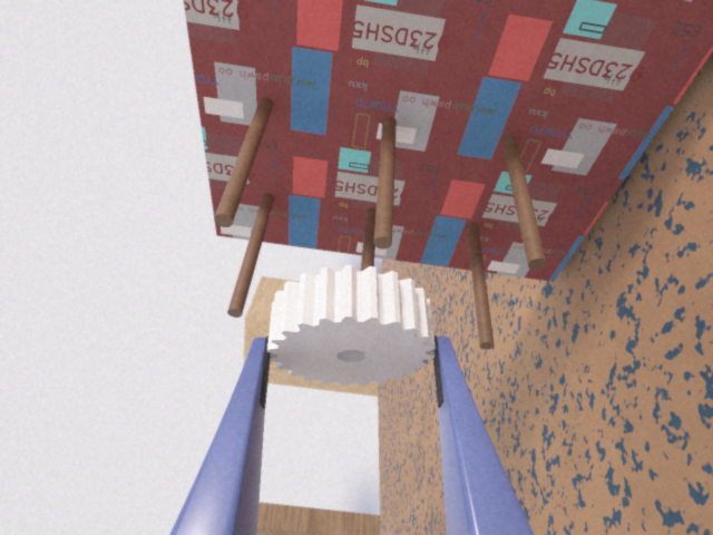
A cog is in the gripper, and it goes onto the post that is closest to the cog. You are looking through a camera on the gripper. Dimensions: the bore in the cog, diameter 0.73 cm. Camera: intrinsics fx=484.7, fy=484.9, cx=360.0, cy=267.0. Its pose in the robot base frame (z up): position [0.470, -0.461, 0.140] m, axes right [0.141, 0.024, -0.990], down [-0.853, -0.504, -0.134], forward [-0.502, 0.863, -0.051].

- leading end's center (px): (351, 309)
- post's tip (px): (382, 242)
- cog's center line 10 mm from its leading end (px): (351, 345)
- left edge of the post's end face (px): (373, 242)
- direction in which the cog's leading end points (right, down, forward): [-0.01, -0.83, 0.56]
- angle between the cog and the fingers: 0 deg
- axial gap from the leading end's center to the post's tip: 25 mm
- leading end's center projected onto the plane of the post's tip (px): (358, 239)

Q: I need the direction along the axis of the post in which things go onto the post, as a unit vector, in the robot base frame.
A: [0.32, 0.95, 0.00]

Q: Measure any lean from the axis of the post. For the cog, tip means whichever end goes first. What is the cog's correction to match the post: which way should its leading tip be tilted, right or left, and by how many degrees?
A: Right, 5 degrees

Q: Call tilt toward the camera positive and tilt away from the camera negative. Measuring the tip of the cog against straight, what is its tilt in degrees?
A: +7°

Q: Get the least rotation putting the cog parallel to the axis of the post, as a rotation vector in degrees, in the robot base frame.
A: [-5, 2, 6]

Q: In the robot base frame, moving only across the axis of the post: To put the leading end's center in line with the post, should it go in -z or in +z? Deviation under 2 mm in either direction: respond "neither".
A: -z

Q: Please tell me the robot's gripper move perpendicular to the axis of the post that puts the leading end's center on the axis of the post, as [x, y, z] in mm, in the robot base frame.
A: [0.1, 0.0, -7.2]

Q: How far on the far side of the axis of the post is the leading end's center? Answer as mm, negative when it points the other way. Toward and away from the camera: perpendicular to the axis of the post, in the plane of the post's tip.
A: -1
